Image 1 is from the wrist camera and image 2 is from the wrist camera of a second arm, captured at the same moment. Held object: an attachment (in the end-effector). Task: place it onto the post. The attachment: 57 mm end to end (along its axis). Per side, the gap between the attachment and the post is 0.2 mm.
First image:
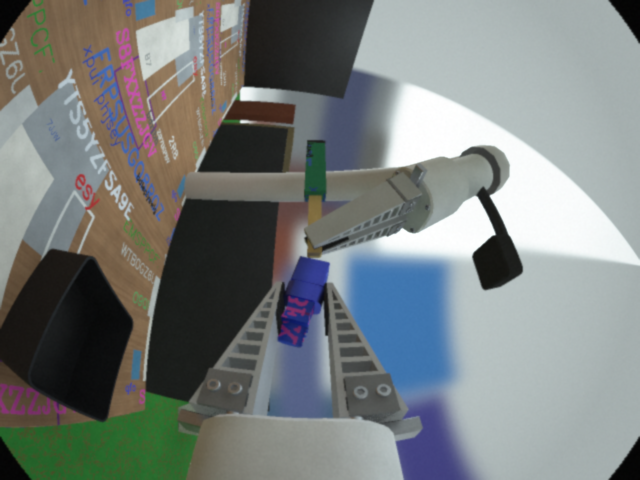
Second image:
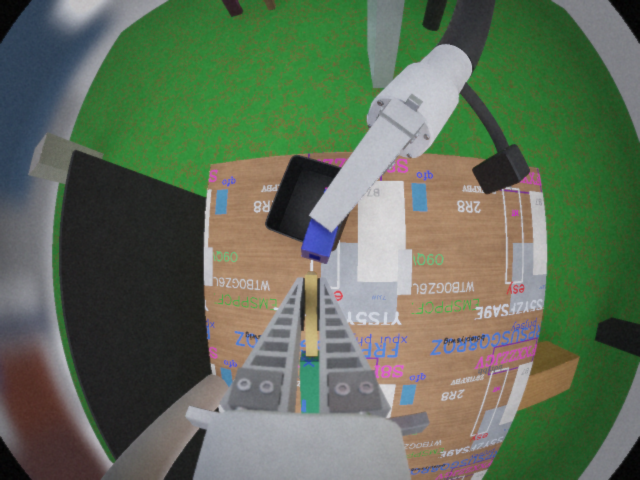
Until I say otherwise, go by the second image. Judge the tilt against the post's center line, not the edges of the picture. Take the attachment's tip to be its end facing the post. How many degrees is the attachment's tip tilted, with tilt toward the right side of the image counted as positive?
-17°
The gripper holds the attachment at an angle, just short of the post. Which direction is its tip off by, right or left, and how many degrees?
Left, 17 degrees
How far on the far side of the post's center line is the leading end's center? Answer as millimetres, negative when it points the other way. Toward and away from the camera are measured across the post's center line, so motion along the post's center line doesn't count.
0.1
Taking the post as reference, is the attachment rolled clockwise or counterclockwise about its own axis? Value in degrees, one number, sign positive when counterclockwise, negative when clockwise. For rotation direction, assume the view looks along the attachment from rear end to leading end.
1
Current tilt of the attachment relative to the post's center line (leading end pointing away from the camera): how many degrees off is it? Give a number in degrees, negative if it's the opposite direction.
-14
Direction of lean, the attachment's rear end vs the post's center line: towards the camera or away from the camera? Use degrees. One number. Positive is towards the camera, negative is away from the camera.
-14
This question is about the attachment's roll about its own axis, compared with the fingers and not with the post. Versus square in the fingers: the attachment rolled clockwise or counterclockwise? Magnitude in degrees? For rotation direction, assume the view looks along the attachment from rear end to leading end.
Clockwise, 2°
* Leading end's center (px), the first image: (314, 267)
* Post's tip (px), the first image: (314, 256)
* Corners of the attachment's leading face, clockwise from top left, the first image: (299, 255), (330, 262), (327, 278), (299, 272)
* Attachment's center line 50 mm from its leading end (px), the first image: (292, 332)
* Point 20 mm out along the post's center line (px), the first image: (314, 283)
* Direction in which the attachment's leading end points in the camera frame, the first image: [0.23, -0.65, 0.72]
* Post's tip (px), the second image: (311, 271)
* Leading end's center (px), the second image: (314, 257)
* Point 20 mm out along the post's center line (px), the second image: (311, 239)
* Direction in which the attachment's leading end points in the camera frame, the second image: [-0.28, 0.91, -0.31]
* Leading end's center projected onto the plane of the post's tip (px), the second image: (314, 271)
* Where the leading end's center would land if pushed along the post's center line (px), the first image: (314, 255)
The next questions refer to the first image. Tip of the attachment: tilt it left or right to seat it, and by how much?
Left by 14°
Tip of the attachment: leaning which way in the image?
Right
